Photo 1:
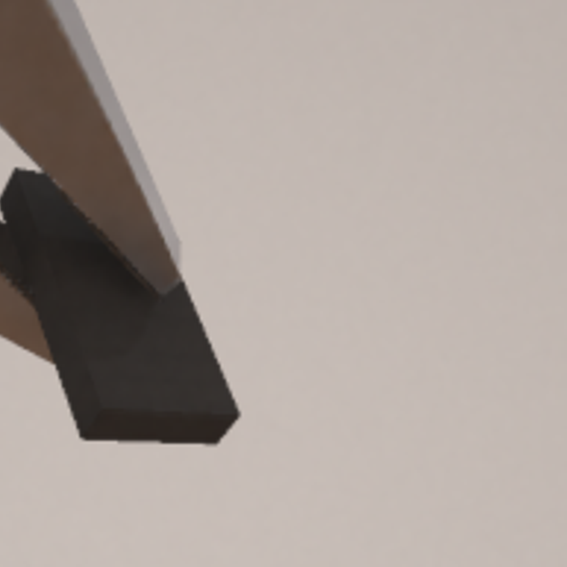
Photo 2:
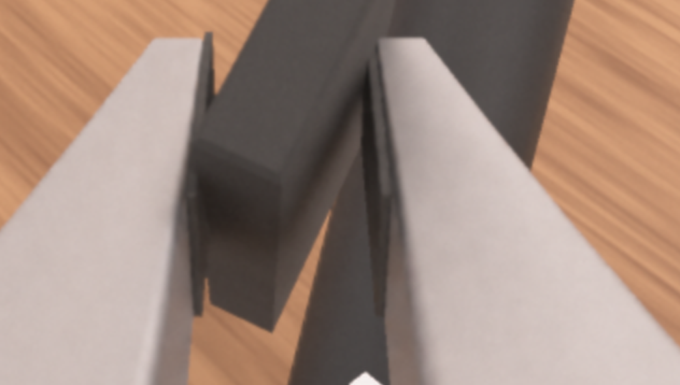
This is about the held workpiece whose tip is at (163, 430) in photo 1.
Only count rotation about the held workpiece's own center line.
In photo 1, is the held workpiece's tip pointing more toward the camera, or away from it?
Toward
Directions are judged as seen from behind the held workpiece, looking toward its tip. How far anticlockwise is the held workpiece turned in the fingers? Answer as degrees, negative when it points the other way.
-25
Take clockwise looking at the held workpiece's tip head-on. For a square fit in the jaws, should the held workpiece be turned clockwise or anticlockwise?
Clockwise
